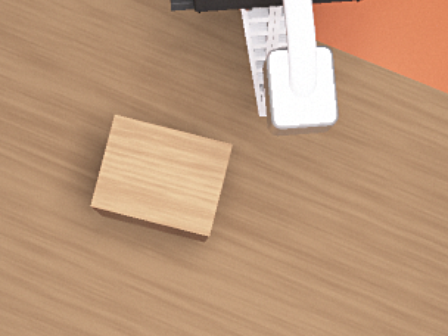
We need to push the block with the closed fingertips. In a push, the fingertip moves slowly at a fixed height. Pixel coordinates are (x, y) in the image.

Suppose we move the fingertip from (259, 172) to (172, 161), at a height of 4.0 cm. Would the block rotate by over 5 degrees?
Yes.
